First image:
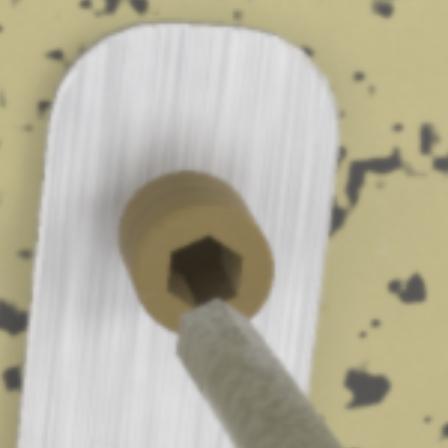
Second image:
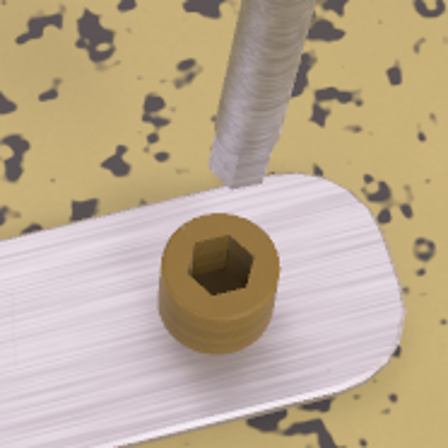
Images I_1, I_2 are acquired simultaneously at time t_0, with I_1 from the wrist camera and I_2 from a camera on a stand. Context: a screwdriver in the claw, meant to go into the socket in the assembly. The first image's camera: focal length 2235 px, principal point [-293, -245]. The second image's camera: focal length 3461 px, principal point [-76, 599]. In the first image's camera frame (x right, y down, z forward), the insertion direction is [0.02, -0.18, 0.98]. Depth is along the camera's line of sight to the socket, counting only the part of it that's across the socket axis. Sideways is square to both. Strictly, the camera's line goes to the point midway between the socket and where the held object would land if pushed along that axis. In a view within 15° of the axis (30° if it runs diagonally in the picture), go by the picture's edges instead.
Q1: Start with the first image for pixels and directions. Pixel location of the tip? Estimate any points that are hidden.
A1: [211, 334]

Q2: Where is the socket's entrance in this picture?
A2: [204, 273]

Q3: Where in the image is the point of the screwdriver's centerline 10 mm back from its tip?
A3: [245, 384]

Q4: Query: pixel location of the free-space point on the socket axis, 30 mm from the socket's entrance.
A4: [275, 416]

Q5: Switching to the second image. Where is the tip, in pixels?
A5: [239, 162]

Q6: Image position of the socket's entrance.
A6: [220, 265]

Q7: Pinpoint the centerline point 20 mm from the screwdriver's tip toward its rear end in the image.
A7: [256, 89]

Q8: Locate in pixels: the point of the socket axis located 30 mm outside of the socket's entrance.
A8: [237, 143]

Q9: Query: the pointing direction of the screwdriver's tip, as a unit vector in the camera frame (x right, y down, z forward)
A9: [-0.01, 0.27, 0.96]

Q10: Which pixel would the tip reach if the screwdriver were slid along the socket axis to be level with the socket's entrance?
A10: [228, 236]

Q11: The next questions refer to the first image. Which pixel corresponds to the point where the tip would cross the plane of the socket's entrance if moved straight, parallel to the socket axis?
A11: [173, 253]

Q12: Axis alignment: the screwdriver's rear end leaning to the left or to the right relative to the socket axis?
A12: right

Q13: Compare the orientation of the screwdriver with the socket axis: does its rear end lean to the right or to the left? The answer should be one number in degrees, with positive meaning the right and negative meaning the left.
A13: +5

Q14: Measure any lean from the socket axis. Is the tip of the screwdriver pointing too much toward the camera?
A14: Yes

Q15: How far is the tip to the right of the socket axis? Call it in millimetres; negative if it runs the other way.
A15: -2

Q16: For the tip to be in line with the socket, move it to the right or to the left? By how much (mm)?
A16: right, 2 mm

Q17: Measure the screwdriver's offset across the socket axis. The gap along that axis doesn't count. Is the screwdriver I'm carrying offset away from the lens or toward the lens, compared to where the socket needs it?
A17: It's offset toward the lens.

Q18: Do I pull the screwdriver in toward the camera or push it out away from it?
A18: Push it out away from the camera, 3 mm.

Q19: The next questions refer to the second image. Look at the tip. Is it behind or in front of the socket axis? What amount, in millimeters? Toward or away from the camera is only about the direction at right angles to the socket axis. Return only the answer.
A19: behind, 4 mm

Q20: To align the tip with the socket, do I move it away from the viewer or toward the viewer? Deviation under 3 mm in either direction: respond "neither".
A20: toward
